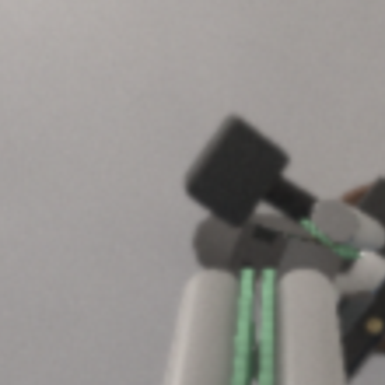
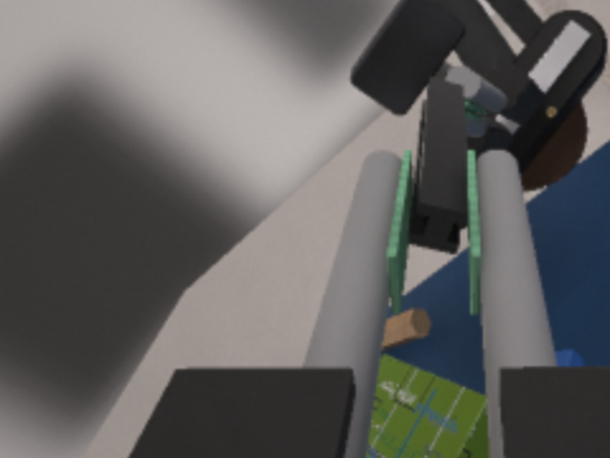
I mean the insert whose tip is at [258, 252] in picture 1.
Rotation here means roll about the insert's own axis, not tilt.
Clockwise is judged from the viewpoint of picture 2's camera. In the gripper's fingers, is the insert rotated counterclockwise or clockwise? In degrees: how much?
16.9° clockwise
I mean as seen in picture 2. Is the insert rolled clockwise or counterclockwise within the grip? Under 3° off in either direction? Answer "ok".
Clockwise
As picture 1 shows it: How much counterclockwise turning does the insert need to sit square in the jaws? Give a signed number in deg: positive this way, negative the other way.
-16.9
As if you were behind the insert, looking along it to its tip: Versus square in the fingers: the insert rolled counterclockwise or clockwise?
Clockwise
